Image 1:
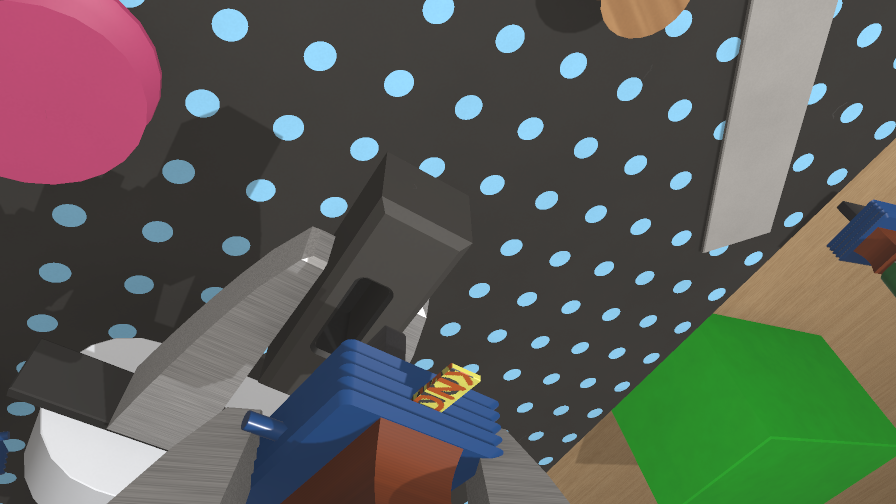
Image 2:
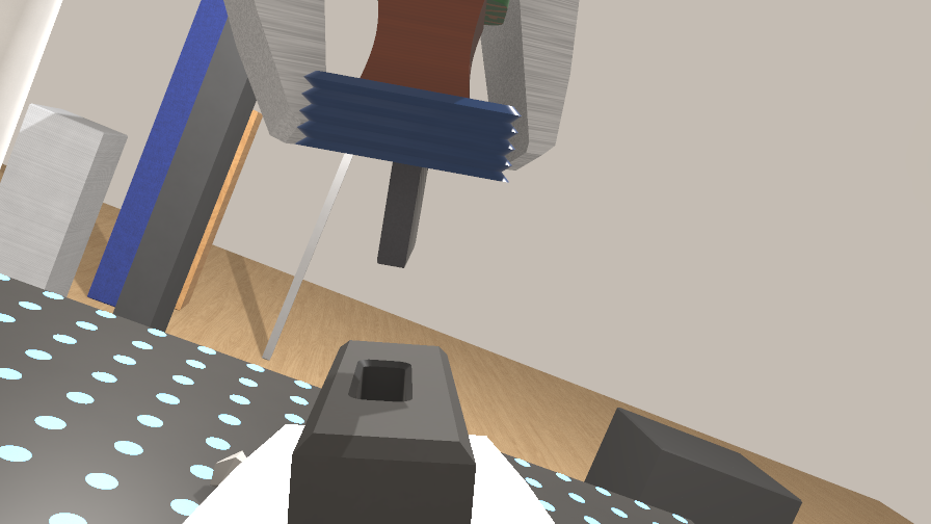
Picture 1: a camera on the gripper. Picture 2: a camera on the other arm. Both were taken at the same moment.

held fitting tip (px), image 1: [366, 356]
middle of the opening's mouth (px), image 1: [350, 321]
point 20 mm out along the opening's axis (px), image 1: [341, 386]
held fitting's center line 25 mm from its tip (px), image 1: [357, 471]
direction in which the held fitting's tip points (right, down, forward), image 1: [-0.03, -0.68, 0.73]
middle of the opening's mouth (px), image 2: [382, 378]
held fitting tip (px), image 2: [397, 255]
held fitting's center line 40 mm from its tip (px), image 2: [435, 19]
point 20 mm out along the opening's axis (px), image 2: [392, 256]
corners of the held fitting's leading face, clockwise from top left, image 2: [391, 244], [413, 248], [404, 268], [377, 263]
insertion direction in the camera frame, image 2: [-0.09, 0.99, 0.08]
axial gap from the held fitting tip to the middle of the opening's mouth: 19.5 mm
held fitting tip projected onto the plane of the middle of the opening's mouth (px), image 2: [388, 365]
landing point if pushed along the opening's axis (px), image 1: [373, 295]

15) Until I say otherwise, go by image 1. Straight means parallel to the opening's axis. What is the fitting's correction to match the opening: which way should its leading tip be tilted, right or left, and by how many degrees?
Right, 2 degrees

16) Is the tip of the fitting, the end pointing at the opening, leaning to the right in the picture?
No

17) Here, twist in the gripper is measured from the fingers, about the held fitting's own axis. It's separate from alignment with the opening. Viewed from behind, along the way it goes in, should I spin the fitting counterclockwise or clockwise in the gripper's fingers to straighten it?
counterclockwise

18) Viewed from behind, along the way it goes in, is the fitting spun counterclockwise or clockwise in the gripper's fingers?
clockwise

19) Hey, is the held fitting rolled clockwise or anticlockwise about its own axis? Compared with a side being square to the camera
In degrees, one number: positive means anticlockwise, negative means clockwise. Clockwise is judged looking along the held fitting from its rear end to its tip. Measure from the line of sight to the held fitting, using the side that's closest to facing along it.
-30

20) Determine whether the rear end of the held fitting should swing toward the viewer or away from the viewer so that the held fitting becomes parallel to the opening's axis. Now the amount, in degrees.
toward, 7°

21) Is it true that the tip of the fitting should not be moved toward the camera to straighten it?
Yes

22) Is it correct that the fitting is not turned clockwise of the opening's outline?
No

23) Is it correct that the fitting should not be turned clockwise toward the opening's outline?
Yes

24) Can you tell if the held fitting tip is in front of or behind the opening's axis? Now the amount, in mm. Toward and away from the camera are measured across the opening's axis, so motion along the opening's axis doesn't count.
in front, 8.5 mm

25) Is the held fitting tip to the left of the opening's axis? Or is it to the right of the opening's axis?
right

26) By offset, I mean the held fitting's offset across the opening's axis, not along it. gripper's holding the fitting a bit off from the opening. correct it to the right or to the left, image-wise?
to the left

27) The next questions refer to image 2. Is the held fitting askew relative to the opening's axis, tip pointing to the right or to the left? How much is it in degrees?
left, 5°
